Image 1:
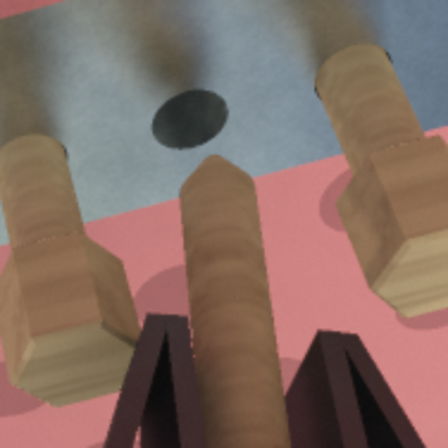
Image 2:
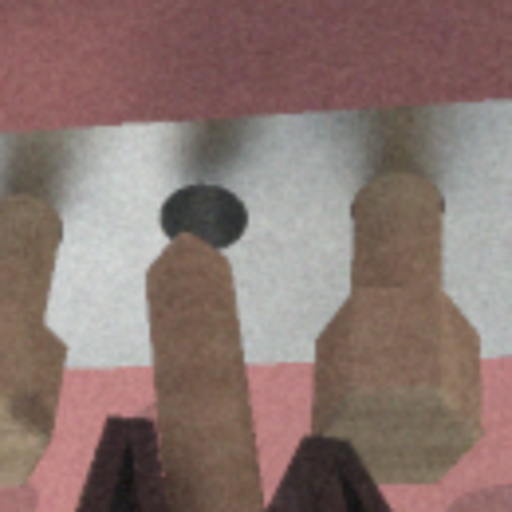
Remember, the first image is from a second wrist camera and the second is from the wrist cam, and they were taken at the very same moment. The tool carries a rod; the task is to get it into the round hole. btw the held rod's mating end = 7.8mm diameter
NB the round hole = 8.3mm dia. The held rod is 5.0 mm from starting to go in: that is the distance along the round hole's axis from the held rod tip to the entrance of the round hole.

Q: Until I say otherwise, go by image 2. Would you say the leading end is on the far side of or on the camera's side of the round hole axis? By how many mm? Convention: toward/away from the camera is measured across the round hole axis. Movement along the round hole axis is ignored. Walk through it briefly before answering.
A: Image 2: leading end at (184,240), round hole at (203,218)
Image 1: leading end at (213,161), round hole at (189,120)
Let g be the gap along the axis, d the offset away from image 2's camera, and s the offset to the right in image 2
s ≈ -1.5 mm
In image 2 it looks 2.1 mm out along the axis: 0.66 g + 0.75 d + 0.01 s = 2.1
In image 1 it looks 4.9 mm out along the axis: 0.71 g - 0.67 d - 0.22 s = 4.9
Solving: g = 5.0 mm, d = -1.6 mm
So: 1.6 mm to the camera's side
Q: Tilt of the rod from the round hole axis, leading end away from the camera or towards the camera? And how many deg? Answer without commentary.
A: 1° towards
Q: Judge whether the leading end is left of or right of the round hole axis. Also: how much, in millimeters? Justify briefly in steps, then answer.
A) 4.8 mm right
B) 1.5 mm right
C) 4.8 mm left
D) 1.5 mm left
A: Leading end at (184,240), round hole at (203,218)
Gap along the axis ≈ 5.0 mm
Pushed straight in, it lands at (188,204)
Its miss has a component of 16.1 px left
Scale that way ≈ 10.78 px/mm
Offset = 16.1 / 10.78 = 1.5 mm
So: D
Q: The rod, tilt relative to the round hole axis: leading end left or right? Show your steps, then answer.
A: Leading end at (184,240)
30 mm back along its center line: (214,501)
If it were straight, that would be at (153,494)
The difference has a component of 61.3 px right
At about 12.57 px/mm, that's 61.3 / 12.57 = 4.9 mm
Its tail end leans asin(4.9 / 30) = 9° that way, so its leading end points left
So: Left
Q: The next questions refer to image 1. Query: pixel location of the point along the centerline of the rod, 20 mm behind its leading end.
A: (230,306)
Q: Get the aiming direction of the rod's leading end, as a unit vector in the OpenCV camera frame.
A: [0.00, -0.81, 0.58]
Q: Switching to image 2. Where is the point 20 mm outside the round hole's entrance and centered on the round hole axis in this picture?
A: (185,373)
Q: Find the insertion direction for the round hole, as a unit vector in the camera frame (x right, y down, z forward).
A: [0.17, -0.79, 0.59]
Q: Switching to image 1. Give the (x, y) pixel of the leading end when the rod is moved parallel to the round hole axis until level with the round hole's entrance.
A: (202,129)
